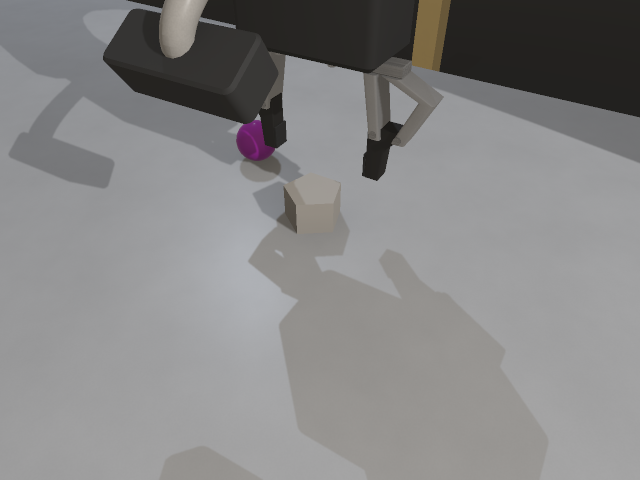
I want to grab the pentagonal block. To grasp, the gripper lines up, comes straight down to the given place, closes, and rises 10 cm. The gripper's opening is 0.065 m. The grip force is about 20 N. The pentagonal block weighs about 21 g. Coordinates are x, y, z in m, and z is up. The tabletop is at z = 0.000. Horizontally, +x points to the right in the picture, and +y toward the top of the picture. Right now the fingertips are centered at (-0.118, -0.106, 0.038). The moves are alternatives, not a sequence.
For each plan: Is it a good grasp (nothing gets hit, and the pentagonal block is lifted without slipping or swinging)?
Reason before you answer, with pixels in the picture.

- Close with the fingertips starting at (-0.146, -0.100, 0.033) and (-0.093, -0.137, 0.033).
Open fingertips: (280, 159) and (362, 191)
Their height above the table: 0.033 m
Way in: clear.
Between the pads: nothing. They close 0.009 m short of it.
Answer: No

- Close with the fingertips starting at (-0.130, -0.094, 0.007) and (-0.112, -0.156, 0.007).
Open fingertips: (305, 185) and (331, 242)
Their height above the table: 0.007 m
Way in: clear.
The fingers overlap it by 0.017 m from their tips.
Width at the pads: 0.038 m
Once gripped, the pads press on it head-on.
Weight: about 21 g
Center of mass: (313, 203), 0.003 m horizontally from the middle of where it's gripped
The pads can hold that.
Answer: Yes

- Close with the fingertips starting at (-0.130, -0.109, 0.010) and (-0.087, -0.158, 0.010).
Open fingertips: (305, 194) and (372, 240)
Their height above the table: 0.010 m
Way in: a finger hits the pentagonal block at (298, 181).
Answer: No

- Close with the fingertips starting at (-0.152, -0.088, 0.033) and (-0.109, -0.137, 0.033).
Open fingertips: (274, 150) and (337, 191)
Their height above the table: 0.033 m
Way in: clear.
Between the pads: nothing. They close 0.009 m short of it.
Answer: No

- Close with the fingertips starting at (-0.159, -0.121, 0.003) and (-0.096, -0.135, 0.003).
Open fingertips: (263, 214) and (355, 227)
Their height above the table: 0.003 m
Way in: clear.
The fingers overlap it by 0.021 m from their tips.
Width at the pads: 0.035 m
Once gripped, the pads press on it about 20° from head-on.
Weight: about 21 g
Center of mass: (313, 203), 0.007 m horizontally from the middle of where it's gripped
The pads can hold that.
Answer: Yes
